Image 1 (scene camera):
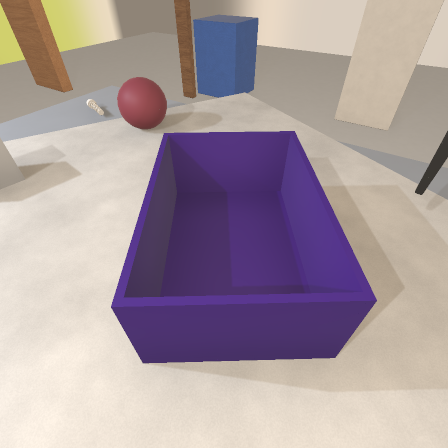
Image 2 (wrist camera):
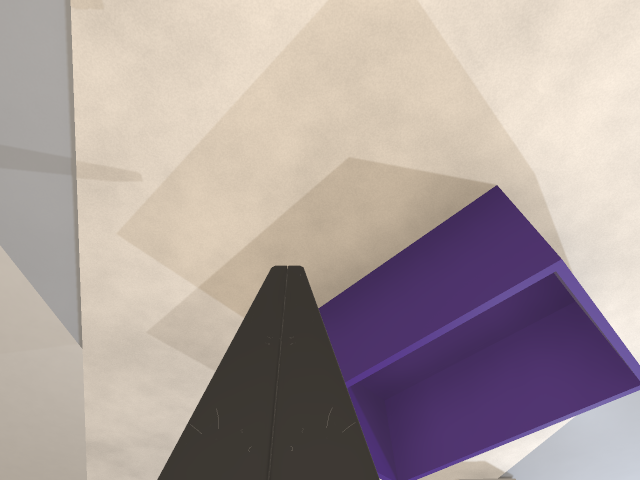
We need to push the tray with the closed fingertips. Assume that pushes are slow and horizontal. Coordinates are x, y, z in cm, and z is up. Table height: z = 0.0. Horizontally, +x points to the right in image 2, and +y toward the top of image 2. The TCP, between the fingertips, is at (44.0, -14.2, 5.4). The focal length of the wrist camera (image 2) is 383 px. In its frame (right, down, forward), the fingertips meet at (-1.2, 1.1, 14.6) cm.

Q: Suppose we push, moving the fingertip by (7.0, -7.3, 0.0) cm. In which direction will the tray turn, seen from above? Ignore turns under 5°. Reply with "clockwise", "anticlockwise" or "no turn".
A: no turn

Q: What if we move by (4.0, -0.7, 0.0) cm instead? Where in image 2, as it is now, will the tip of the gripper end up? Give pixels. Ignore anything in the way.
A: (390, 282)

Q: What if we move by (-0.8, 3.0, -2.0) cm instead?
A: (264, 175)

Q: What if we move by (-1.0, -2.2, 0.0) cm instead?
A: (266, 311)

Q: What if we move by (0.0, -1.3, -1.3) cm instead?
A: (291, 272)

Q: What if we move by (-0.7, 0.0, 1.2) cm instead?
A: (265, 290)

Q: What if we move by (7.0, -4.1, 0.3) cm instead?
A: (452, 344)

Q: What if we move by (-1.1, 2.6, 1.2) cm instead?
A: (247, 228)
